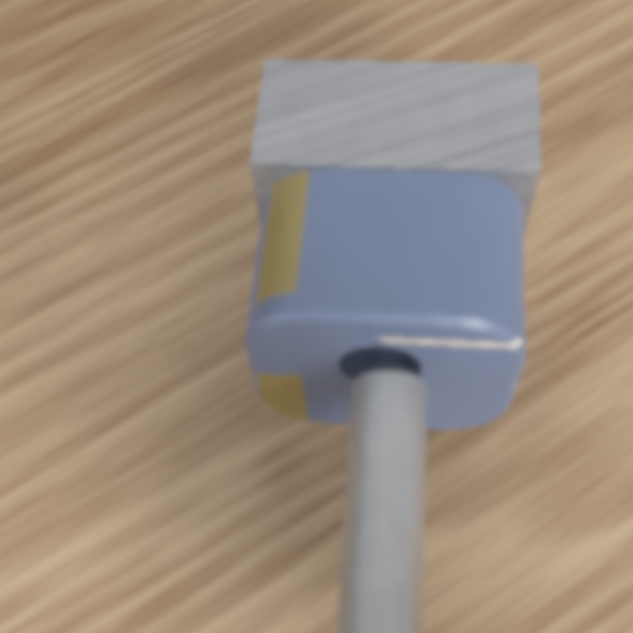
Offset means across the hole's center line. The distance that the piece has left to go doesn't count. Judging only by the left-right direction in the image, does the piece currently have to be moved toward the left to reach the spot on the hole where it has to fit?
Yes

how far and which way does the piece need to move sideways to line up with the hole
1.7 mm left
